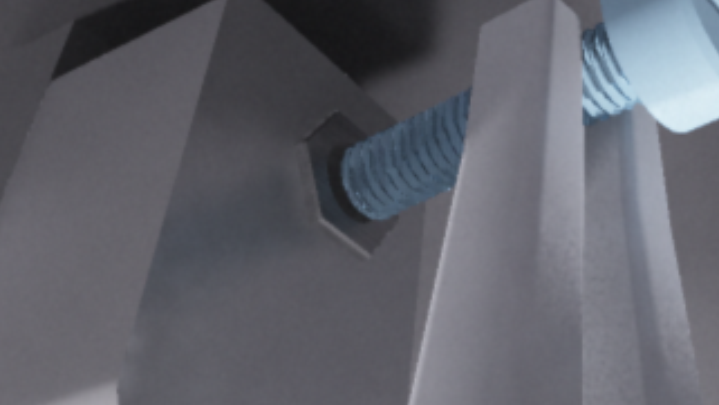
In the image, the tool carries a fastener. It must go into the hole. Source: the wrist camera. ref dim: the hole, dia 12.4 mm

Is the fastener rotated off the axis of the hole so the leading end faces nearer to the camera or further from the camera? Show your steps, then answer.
Leading end at (367, 182)
50 mm back along its center line: (658, 45)
If it were straight, that would be at (674, 62)
The difference has a component of 7.0 px nearer to the camera
At about 2.28 px/mm, that's 7.0 / 2.28 = 3.1 mm
Its rear end leans asin(3.1 / 50) = 4° that way, so its leading end points further from the camera
So: Further

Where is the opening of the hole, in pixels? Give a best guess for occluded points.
(354, 181)

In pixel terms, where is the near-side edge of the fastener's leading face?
(344, 191)

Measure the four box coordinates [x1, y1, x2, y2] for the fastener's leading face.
[339, 145, 394, 220]

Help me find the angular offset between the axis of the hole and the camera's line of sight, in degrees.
56°

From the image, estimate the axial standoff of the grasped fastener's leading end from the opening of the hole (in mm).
1.6 mm

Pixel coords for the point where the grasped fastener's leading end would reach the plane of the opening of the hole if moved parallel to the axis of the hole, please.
(358, 186)
